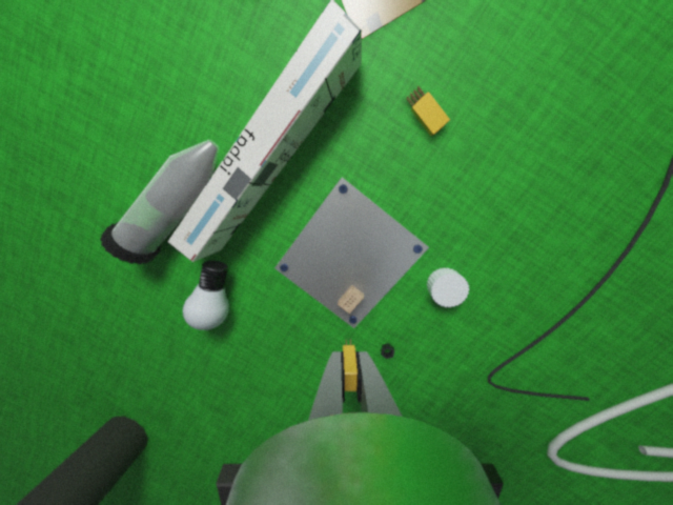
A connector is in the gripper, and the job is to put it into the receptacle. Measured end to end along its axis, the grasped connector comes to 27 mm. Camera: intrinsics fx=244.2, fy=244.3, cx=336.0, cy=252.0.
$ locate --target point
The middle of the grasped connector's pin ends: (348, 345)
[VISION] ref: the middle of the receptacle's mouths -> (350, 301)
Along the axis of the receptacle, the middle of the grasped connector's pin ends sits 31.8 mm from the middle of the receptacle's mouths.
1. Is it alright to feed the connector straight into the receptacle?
Not yet. Tilt the connector's back end 6° left and 4° towards the camera, pivoting on its leading end. Turn it 37° clockwise, as seen from its back end. Shift the connector 1.2 mm left and 12.9 mm towards the camera. Then push it straight in.
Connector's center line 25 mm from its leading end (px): (350, 379)
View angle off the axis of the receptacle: 25°
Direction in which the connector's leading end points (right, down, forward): [0.00, -0.32, 0.95]
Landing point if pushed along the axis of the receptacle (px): (350, 318)
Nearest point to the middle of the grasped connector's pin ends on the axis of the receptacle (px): (348, 325)
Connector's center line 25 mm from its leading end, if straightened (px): (345, 376)
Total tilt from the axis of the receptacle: 7°
